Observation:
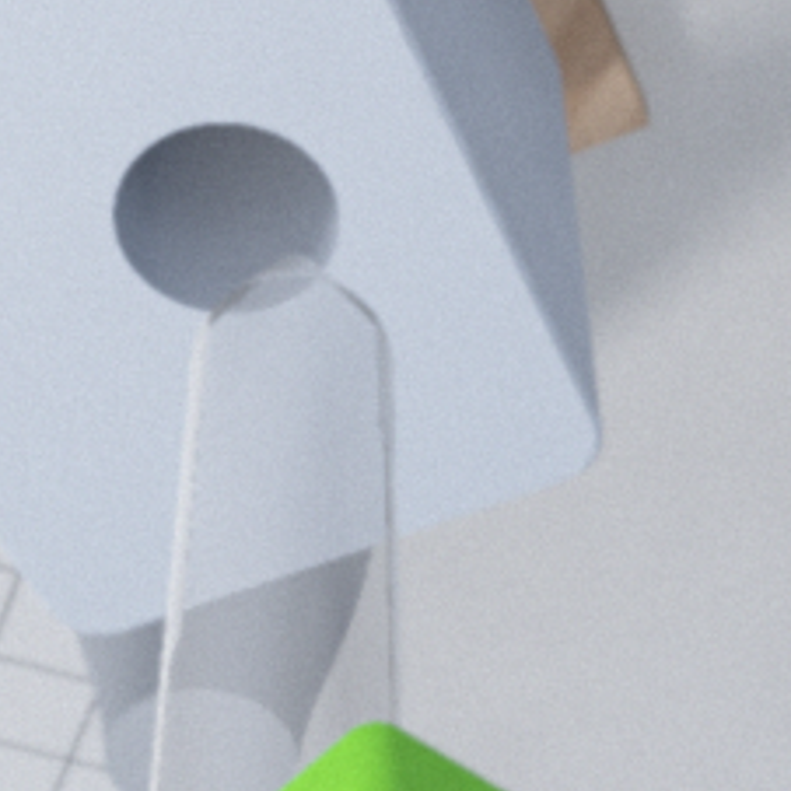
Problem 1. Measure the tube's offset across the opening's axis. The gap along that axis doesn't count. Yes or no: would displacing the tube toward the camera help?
No
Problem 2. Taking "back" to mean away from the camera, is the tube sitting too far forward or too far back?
too far forward
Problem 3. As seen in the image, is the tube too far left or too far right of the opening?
Too far right
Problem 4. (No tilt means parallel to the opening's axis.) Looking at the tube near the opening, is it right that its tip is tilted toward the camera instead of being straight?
No
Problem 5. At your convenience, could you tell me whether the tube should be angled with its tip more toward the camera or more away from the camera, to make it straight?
Toward
